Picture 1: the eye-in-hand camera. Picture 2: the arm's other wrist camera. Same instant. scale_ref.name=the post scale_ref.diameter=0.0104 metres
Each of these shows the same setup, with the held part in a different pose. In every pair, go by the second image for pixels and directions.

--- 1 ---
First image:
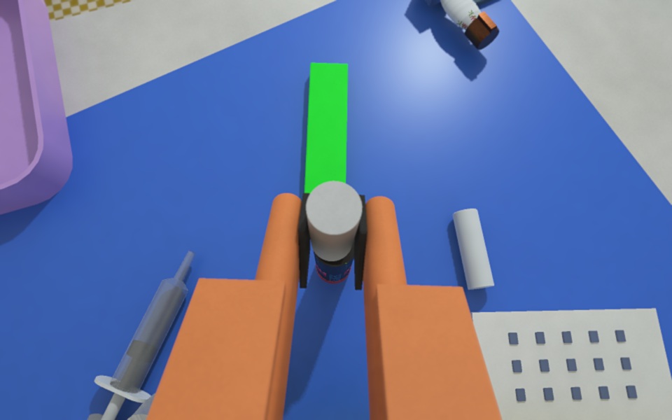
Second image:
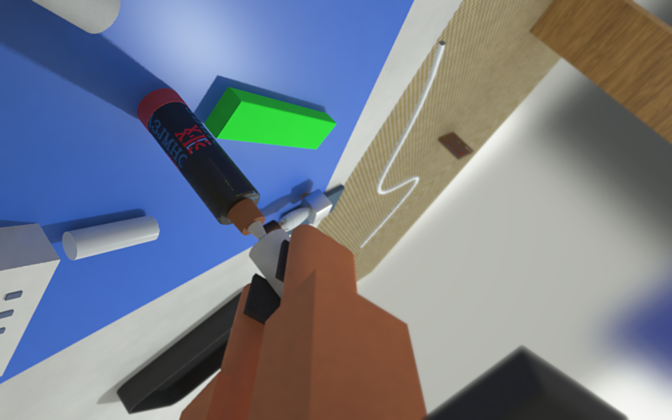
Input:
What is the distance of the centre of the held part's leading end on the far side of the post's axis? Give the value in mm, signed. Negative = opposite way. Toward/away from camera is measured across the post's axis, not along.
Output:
-2.4

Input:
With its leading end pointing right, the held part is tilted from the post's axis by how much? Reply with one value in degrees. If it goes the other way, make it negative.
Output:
0

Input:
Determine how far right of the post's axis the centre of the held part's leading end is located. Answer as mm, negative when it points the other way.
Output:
-0.2
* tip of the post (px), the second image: (263, 237)
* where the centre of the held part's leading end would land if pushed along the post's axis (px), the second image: (261, 235)

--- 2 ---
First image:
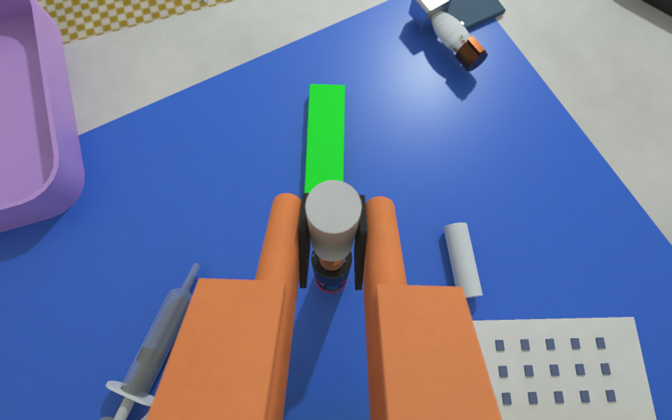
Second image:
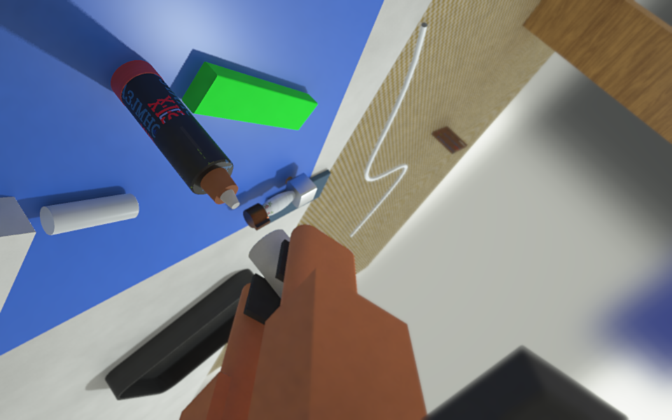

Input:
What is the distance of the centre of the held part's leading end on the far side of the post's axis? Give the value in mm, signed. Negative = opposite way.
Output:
0.0

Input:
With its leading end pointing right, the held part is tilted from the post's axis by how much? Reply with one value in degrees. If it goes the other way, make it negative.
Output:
0

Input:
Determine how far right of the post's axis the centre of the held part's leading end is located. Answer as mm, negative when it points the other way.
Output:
0.0
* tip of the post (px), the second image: (235, 205)
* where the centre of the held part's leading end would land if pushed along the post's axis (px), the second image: (235, 205)

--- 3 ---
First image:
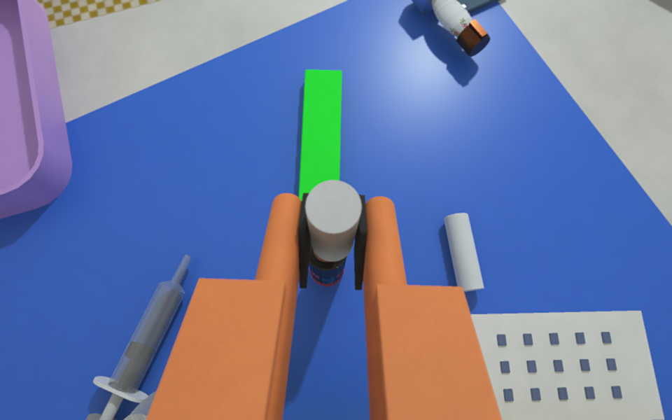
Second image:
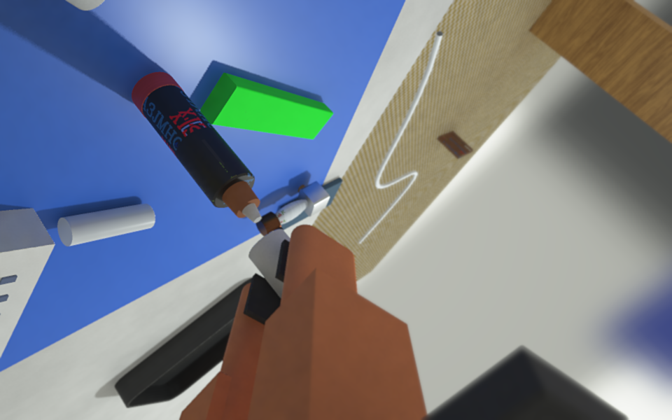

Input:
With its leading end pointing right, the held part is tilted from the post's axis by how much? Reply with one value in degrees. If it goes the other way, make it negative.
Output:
0

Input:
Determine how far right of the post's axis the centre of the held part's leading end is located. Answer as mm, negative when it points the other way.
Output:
-2.7
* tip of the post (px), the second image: (257, 219)
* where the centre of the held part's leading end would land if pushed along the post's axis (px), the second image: (251, 224)

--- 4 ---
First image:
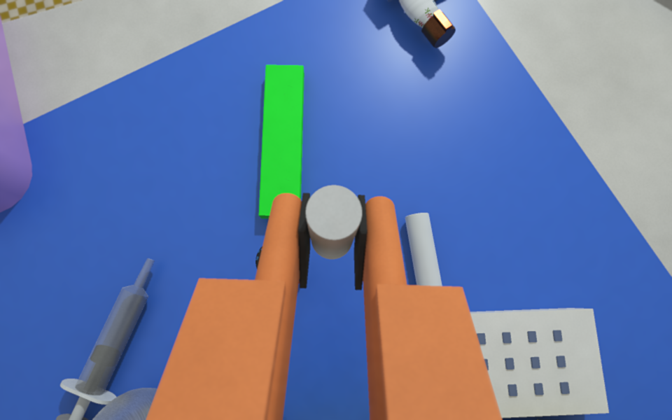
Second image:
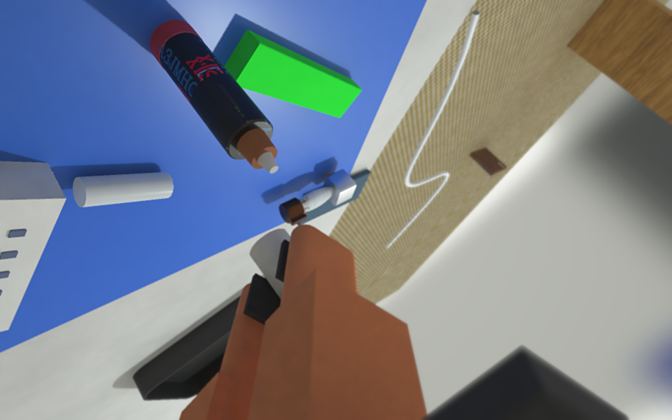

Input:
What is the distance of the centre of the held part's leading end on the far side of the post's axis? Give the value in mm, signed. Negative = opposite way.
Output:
16.4

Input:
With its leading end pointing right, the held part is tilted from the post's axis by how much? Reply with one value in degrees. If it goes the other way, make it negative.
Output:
-1

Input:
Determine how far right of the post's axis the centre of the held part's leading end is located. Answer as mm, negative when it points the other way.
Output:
-15.4
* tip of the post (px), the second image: (274, 169)
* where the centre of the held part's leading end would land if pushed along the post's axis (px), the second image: (249, 217)

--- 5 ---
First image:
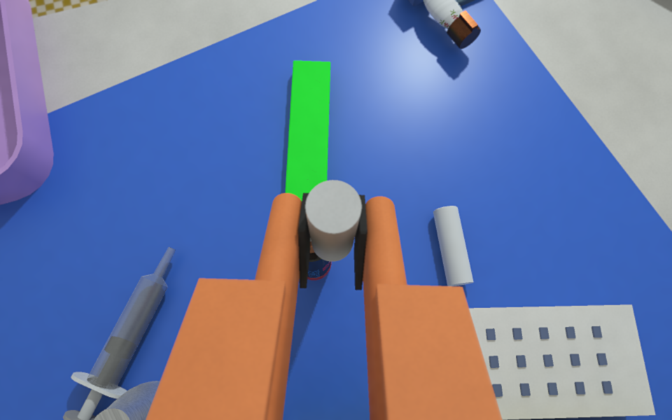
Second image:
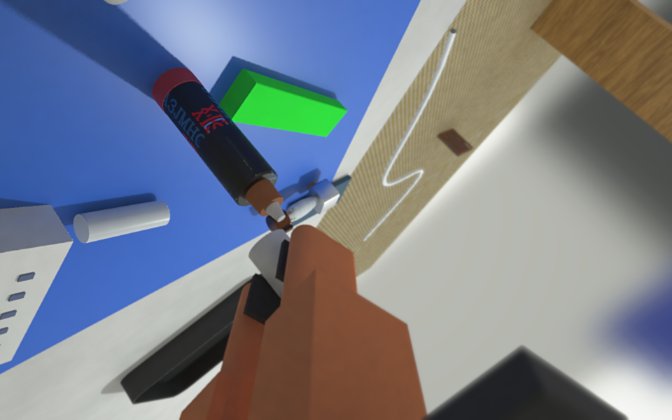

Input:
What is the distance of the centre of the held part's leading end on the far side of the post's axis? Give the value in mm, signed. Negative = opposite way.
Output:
0.9

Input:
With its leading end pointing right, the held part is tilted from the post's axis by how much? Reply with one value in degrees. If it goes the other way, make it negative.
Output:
-1

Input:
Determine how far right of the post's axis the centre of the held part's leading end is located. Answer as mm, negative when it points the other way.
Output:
-9.0
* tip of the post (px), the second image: (281, 218)
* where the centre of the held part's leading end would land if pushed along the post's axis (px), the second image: (260, 236)
